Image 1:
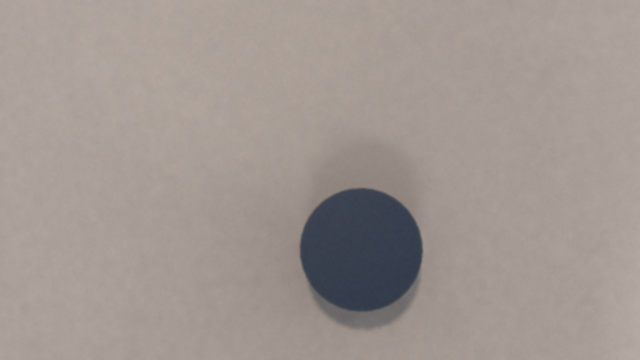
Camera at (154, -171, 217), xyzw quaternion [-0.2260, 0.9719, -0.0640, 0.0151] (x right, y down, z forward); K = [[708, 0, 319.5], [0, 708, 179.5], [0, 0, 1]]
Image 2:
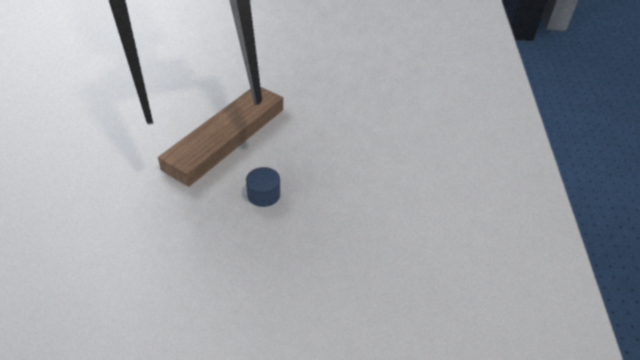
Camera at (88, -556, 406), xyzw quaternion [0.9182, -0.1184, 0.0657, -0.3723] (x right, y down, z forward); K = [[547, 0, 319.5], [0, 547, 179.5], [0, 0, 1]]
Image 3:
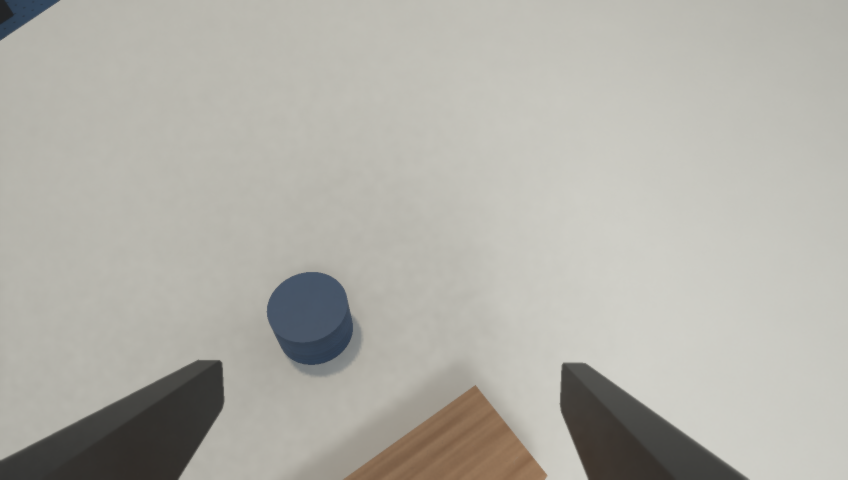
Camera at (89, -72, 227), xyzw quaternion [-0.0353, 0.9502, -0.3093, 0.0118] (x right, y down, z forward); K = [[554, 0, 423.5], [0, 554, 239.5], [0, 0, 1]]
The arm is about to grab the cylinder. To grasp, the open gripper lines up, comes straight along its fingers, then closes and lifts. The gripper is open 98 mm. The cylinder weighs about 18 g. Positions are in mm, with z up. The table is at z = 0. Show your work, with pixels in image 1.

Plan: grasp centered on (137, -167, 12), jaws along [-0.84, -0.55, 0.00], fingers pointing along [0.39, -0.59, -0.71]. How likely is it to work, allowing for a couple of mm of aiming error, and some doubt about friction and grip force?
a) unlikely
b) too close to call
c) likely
Open fingertips: (195, 336) and (536, 294)
Their height above the table: 12 mm
Way in: clear.
The fingers overlap it by 5 mm from their tips.
They only catch its edge, so the first finger pushes it aside.
Answer: a
